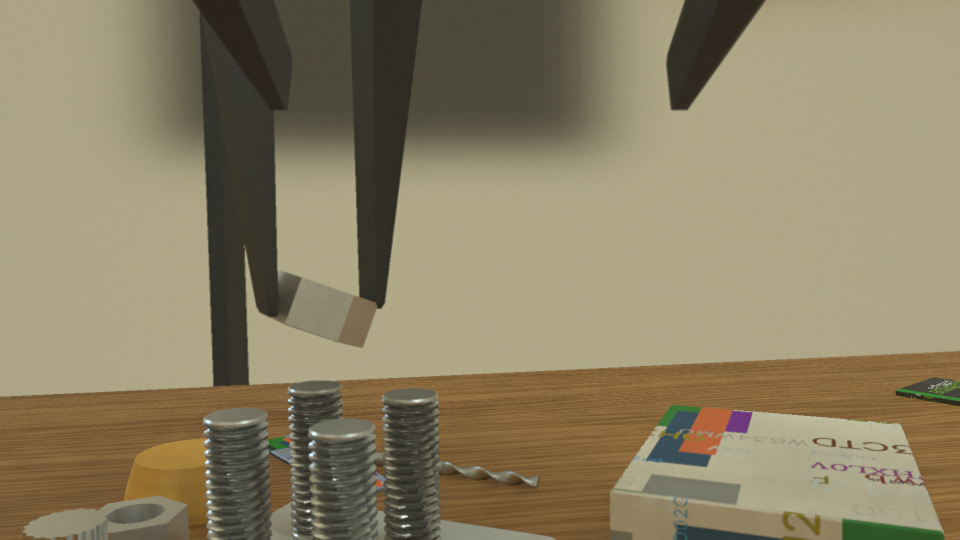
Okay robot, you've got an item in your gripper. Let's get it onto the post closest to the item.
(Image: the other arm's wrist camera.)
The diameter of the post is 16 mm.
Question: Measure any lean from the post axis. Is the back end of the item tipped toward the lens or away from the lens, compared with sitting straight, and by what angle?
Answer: Away from the lens, 5°
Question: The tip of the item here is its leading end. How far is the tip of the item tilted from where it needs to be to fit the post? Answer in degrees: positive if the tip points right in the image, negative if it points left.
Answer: -21°
